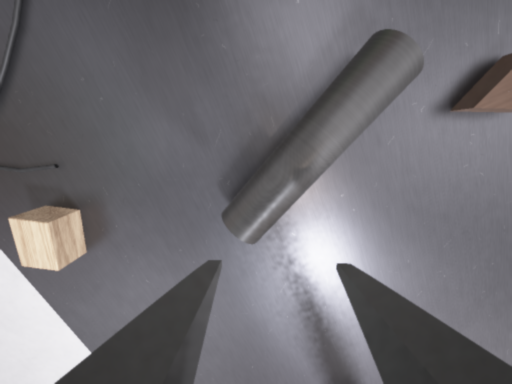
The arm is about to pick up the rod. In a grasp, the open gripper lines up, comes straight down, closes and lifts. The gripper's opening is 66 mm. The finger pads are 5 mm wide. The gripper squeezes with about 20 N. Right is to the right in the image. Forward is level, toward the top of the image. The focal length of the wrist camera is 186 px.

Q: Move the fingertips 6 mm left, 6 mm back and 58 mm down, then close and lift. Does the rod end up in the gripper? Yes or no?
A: No

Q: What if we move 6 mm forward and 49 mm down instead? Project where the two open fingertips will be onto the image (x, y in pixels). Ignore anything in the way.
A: (233, 218) and (314, 219)

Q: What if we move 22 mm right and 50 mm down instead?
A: (260, 224) and (340, 225)
